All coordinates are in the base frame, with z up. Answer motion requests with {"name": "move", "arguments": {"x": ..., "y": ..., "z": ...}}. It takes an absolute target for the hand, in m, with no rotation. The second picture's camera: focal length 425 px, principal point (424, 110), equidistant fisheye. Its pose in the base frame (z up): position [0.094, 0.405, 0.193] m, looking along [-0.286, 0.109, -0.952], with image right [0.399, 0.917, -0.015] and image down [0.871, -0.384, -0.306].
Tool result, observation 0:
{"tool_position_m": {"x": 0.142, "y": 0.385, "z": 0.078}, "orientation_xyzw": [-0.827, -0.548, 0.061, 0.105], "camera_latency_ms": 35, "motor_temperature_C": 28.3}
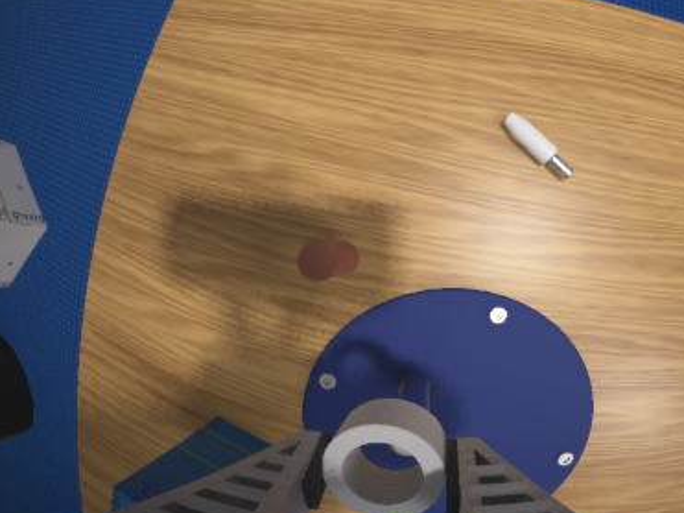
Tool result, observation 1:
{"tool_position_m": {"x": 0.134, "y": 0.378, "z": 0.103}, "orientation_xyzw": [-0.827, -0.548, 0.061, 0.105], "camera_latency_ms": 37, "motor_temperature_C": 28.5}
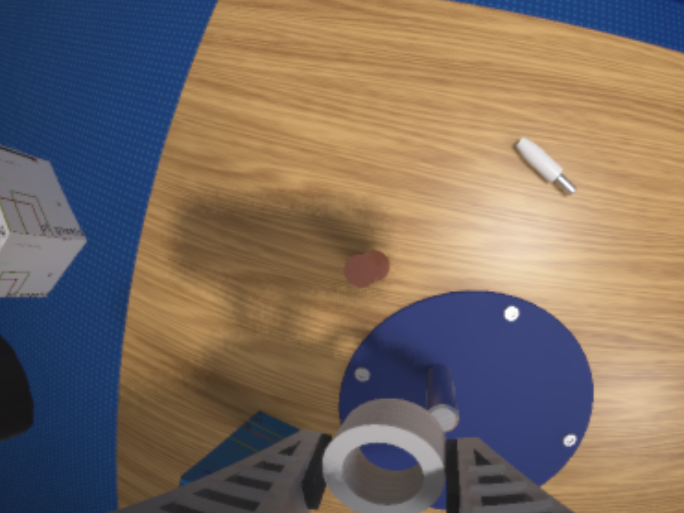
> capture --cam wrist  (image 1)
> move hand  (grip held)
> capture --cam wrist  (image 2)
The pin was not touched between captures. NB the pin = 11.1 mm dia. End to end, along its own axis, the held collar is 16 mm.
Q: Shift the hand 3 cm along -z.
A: {"name": "move", "arguments": {"x": 0.134, "y": 0.378, "z": 0.073}}
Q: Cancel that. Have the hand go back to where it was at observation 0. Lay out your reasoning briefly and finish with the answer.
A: Now at {"x": 0.134, "y": 0.378, "z": 0.103}
Move by {"x": 0.008, "y": 0.007, "z": -0.025}
x: 0.134 + 0.008 = 0.142
y: 0.378 + 0.007 = 0.385
z: 0.103 - 0.025 = 0.078
So: {"name": "move", "arguments": {"x": 0.142, "y": 0.385, "z": 0.078}}
